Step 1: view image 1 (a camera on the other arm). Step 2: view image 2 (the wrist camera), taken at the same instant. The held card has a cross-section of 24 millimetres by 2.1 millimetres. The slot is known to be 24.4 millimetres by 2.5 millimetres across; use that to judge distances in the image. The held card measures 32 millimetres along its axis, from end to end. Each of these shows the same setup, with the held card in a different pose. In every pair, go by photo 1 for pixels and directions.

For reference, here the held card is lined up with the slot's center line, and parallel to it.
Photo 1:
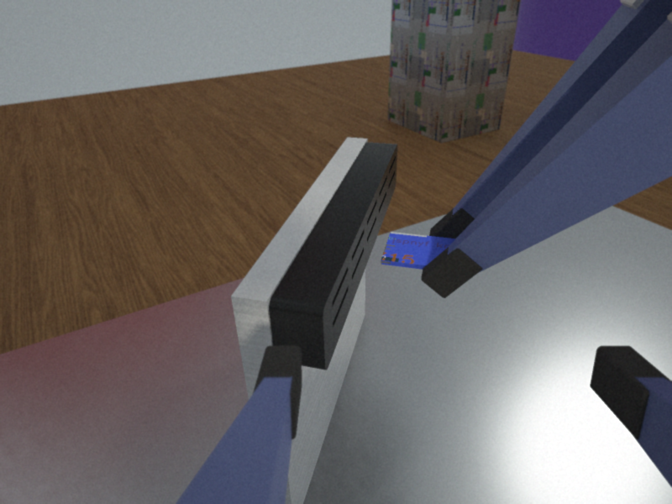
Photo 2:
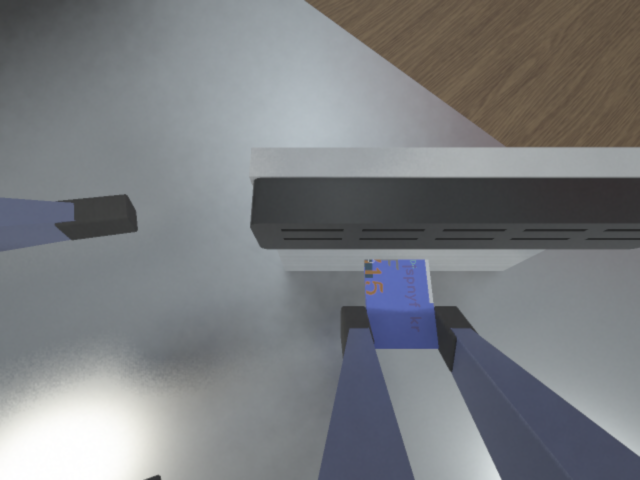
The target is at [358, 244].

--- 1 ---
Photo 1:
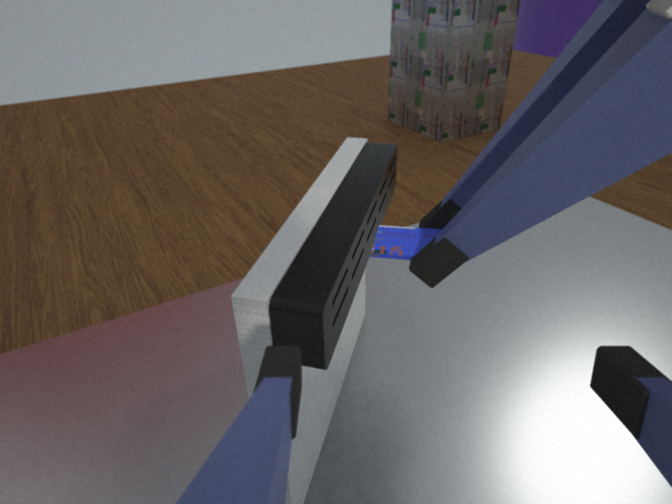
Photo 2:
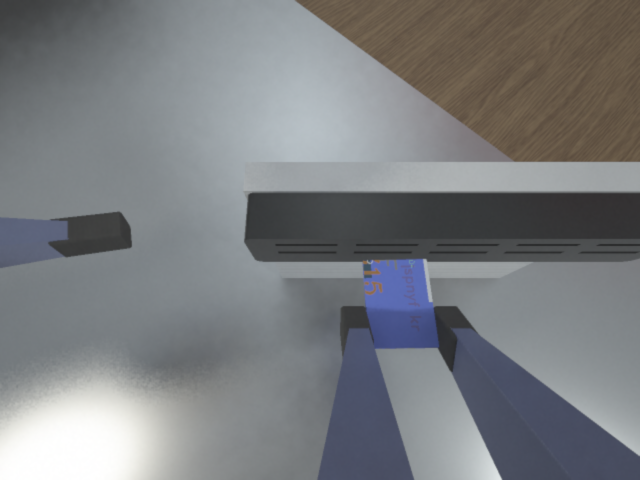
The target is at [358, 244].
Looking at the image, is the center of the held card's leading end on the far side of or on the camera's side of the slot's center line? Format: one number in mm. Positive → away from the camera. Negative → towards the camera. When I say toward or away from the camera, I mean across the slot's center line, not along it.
0.8
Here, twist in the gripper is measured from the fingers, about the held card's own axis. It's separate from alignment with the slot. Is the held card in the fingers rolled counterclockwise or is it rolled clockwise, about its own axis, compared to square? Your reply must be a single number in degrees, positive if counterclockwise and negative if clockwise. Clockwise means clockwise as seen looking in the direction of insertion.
0
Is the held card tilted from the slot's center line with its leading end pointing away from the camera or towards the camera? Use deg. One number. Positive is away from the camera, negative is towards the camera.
0

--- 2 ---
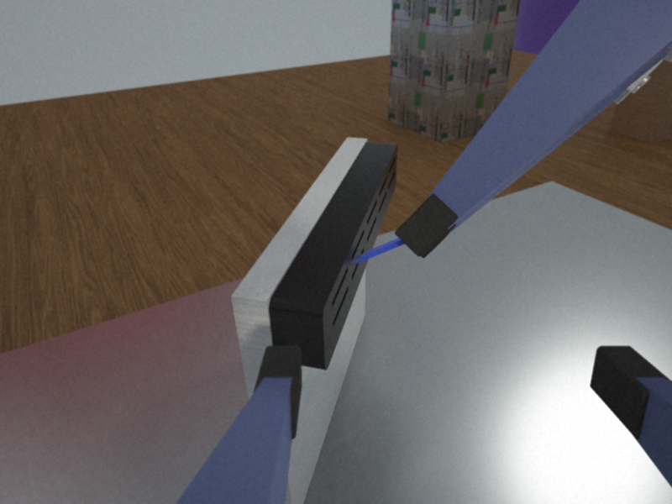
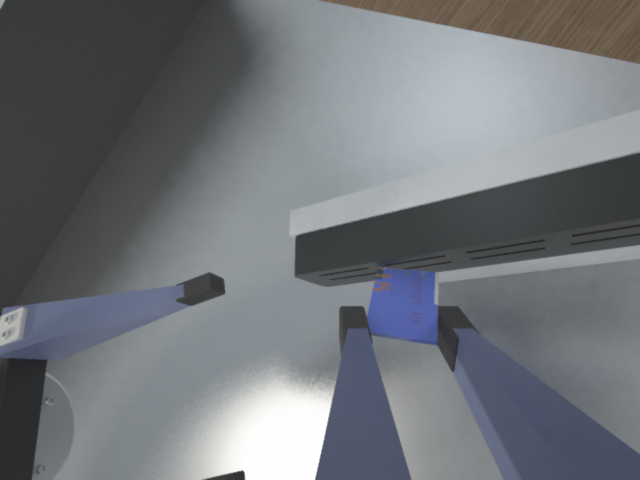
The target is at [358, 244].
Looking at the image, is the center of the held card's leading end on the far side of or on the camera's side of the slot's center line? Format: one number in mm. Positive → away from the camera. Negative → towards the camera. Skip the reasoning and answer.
-1.4
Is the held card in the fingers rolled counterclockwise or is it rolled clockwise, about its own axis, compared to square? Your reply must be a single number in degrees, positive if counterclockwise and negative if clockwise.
8
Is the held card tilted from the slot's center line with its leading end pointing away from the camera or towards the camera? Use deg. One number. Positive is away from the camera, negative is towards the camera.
17
